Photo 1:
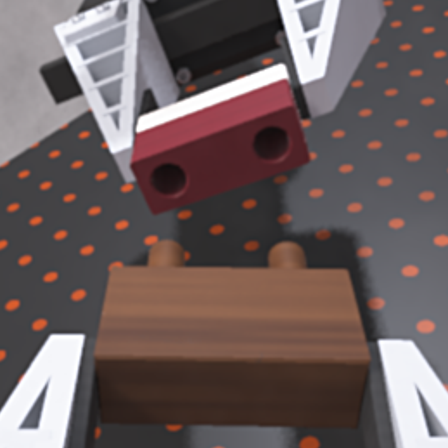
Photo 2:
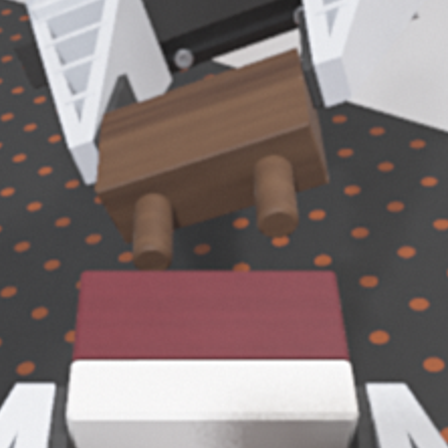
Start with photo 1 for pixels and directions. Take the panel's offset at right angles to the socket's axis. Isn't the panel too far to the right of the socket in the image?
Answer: Yes

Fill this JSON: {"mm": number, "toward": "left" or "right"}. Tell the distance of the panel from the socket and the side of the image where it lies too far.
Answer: {"mm": 1.0, "toward": "right"}

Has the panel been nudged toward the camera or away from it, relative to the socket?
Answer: Away from it

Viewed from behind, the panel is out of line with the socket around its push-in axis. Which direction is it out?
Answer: Clockwise
